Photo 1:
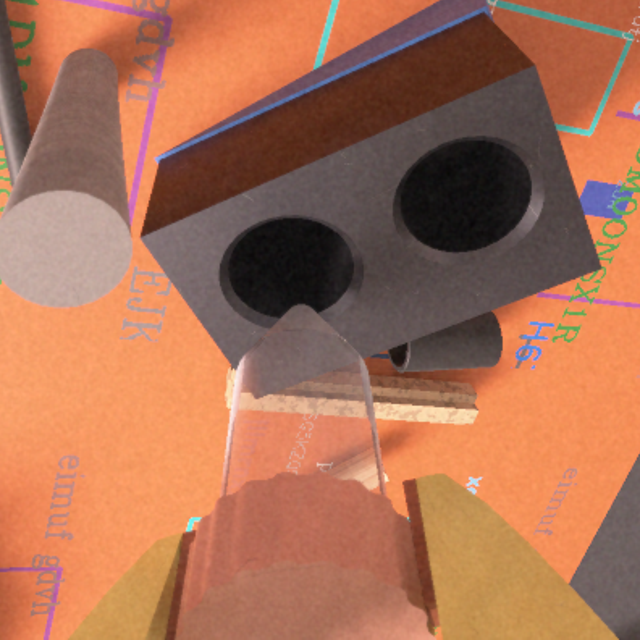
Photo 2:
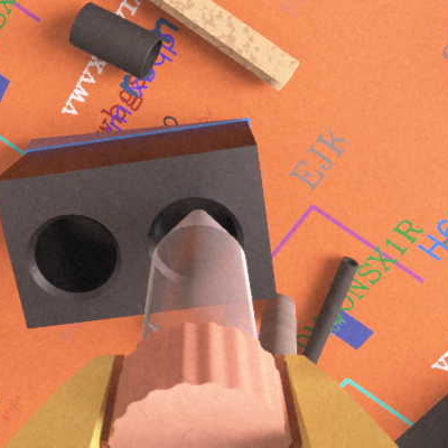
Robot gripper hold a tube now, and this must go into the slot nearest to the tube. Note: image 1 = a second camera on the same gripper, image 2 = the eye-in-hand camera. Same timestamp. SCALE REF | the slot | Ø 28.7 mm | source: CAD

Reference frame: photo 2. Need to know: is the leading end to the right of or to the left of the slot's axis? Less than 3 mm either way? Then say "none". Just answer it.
none

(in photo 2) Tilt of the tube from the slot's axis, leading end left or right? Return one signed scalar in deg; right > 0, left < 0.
0

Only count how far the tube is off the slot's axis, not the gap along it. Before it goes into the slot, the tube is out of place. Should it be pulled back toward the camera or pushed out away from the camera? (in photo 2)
Pushed out

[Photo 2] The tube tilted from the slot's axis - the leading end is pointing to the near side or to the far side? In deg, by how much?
Near side, 8 deg

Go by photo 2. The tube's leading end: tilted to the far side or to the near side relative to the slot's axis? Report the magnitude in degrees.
Near side, 8 deg
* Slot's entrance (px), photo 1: (291, 276)
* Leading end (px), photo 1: (301, 317)
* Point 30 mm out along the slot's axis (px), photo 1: (298, 376)
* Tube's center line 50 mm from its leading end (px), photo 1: (303, 492)
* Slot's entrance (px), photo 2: (195, 242)
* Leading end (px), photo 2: (198, 218)
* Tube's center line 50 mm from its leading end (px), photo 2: (199, 338)
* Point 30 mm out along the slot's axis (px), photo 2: (194, 293)
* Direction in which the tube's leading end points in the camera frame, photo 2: [0.01, -0.35, 0.94]
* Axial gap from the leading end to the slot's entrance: 2.6 mm
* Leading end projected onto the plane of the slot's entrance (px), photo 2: (198, 214)
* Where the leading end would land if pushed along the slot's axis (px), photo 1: (300, 309)
